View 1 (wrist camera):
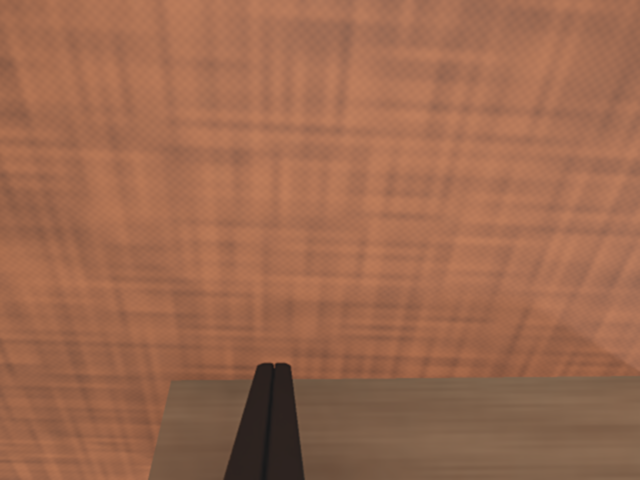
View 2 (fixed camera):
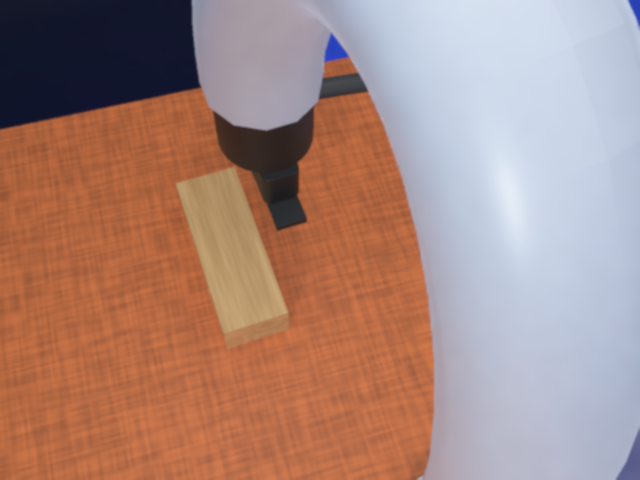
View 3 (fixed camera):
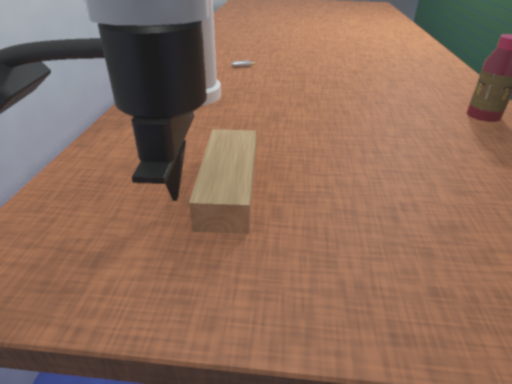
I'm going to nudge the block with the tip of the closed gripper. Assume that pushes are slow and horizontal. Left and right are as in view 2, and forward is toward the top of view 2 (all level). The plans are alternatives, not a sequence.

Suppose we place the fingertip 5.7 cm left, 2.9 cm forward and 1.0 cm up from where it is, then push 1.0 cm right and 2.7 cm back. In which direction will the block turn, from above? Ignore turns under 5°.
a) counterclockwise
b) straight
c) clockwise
b

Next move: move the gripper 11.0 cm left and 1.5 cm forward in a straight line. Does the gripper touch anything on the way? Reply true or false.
true

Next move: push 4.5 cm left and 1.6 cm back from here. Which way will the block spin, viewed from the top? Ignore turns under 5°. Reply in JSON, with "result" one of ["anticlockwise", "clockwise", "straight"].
{"result": "anticlockwise"}
